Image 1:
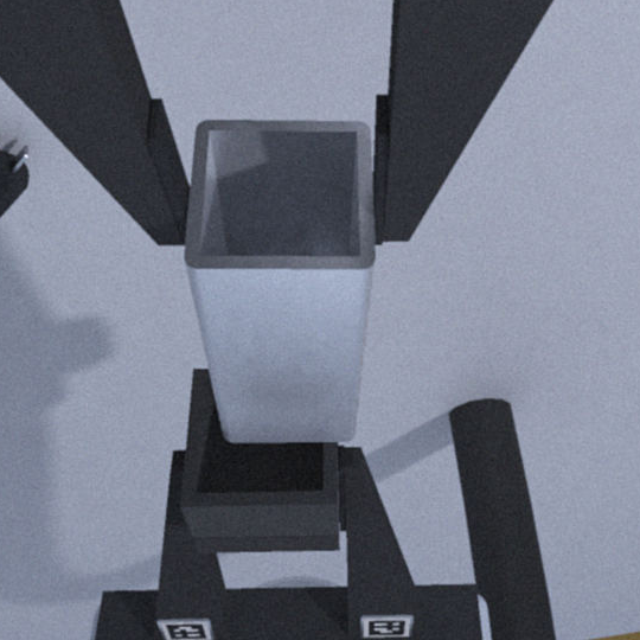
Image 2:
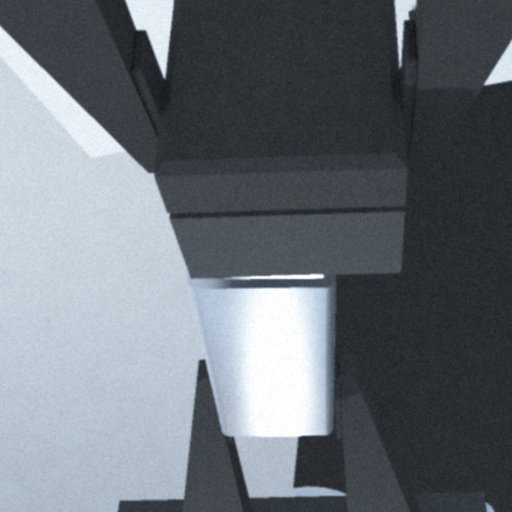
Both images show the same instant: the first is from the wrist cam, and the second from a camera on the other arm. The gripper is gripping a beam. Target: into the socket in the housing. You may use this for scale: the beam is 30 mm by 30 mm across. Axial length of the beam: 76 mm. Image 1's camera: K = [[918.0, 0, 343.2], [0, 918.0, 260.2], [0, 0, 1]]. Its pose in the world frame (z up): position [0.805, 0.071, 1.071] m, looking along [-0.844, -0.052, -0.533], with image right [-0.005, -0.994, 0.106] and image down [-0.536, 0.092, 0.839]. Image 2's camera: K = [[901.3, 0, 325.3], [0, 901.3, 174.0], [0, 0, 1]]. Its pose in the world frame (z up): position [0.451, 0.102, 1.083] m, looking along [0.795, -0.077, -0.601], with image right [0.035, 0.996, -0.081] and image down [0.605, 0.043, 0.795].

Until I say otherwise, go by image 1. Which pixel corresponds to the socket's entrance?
(261, 433)
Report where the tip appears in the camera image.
(290, 381)
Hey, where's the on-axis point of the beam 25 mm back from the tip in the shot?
(288, 332)
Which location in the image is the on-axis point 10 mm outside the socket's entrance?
(258, 415)
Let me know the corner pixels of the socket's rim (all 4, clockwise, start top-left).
(205, 379), (323, 377), (323, 490), (195, 493)
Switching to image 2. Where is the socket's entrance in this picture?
(296, 187)
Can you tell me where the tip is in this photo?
(263, 227)
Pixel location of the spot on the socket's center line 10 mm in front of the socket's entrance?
(299, 214)
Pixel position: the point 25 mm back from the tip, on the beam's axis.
(269, 288)
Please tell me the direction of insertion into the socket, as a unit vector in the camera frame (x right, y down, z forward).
[-0.04, -0.55, -0.83]
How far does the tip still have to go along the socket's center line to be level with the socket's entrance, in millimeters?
20.3 mm
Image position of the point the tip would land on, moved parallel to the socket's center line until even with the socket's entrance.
(253, 173)
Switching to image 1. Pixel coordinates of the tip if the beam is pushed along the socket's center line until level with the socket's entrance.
(295, 420)
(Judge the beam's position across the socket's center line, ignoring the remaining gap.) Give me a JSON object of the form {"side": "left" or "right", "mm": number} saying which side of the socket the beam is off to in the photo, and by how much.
{"side": "right", "mm": 8.7}
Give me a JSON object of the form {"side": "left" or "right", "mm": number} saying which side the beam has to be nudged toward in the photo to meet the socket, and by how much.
{"side": "left", "mm": 8.7}
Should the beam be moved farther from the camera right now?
No
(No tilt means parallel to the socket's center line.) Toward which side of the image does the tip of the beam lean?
Left
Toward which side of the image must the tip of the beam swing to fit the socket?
Right
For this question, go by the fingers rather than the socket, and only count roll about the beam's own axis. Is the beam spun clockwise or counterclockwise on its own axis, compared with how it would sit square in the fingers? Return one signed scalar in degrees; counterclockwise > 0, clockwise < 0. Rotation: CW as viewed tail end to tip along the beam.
0
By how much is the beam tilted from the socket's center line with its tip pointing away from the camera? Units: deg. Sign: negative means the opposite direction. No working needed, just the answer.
5
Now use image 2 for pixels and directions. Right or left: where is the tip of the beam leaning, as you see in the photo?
right
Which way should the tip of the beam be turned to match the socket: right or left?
Left
